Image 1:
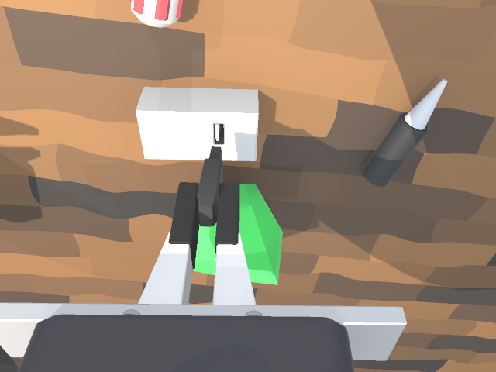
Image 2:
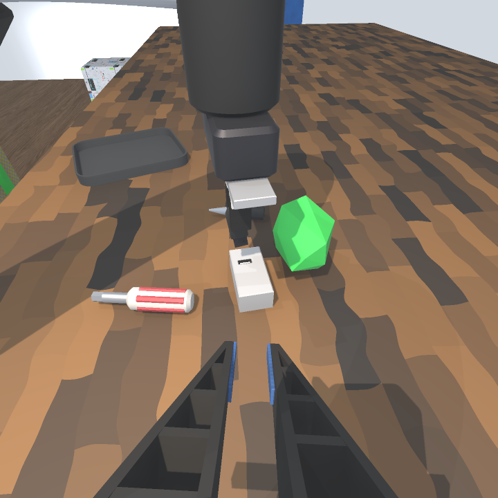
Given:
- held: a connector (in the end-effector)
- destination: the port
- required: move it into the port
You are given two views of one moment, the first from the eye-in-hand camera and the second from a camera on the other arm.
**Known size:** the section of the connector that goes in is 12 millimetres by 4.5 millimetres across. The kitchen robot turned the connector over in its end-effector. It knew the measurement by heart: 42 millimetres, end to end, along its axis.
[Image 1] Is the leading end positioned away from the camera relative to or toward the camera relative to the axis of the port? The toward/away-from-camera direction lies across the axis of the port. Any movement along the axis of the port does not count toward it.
toward
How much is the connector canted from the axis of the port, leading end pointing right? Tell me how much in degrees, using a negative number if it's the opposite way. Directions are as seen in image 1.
3
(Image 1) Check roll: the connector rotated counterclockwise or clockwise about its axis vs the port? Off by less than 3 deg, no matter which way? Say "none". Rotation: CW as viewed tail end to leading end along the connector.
none
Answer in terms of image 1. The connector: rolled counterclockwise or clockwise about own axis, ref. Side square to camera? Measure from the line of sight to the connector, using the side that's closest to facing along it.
counterclockwise
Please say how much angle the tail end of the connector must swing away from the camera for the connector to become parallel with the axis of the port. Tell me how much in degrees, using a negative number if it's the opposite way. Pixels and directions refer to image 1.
8
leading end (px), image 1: (216, 157)
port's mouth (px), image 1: (218, 134)
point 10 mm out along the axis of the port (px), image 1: (217, 146)
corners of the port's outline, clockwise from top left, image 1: (213, 123), (223, 123), (224, 144), (214, 144)
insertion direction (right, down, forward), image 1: [0.00, -0.69, 0.72]
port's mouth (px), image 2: (244, 261)
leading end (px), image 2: (241, 244)
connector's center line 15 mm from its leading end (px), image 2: (238, 232)
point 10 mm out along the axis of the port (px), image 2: (244, 253)
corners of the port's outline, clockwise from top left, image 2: (237, 260), (250, 258), (251, 262), (238, 264)
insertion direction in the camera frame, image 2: [0.00, 0.73, 0.68]
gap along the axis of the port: 22 mm
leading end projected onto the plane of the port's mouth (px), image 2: (241, 261)
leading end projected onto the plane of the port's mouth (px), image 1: (219, 129)
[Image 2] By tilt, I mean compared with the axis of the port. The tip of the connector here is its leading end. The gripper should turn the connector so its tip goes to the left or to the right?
So the tip goes to the left.
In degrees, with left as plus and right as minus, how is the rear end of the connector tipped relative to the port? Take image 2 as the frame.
+7°
